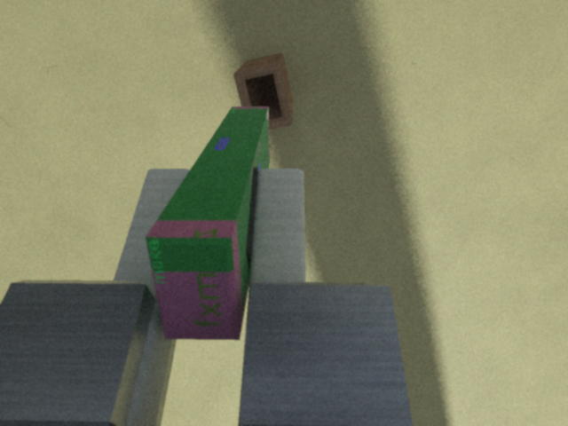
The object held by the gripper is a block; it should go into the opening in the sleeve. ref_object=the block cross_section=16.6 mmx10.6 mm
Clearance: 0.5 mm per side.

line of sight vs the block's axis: 17°
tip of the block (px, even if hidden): (251, 133)
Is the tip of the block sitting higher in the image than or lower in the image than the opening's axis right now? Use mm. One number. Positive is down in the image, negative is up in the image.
2
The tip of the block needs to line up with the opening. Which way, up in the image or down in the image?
up
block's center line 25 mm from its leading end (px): (241, 161)
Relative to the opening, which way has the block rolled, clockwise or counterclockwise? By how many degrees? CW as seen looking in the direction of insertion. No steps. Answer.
clockwise, 12°
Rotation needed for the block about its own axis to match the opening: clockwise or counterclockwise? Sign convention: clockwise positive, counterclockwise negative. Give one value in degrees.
-12
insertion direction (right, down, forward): [0.02, -0.45, 0.89]
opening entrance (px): (263, 99)
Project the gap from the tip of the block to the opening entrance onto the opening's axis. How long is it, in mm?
Hard to tell when looking along the axis: probably 39 to 57 mm. A look from the side would settle it.
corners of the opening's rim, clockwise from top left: (244, 80), (272, 73), (282, 118), (255, 123)
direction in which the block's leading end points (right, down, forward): [0.02, -0.45, 0.89]
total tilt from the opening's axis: 0°
